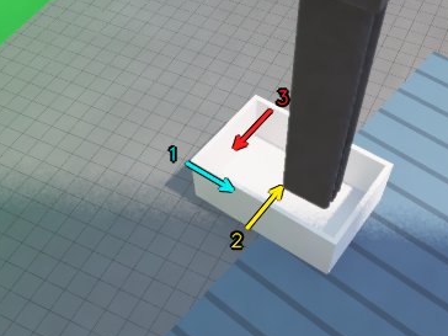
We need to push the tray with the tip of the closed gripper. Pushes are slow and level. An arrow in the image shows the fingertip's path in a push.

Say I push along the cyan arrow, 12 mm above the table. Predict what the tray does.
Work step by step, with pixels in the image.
The push goes from [187, 163] to [231, 189].
In the image, it goes mostly right.
The center of mass is at [289, 184]. Projected to the push's height, it's at [288, 188].
The push's line passes below the center of mass.
Pushing right, below the center of mass, turns it counterclockwise.
Answer: It slides, and turns counterclockwise by about 10° (seen from above).
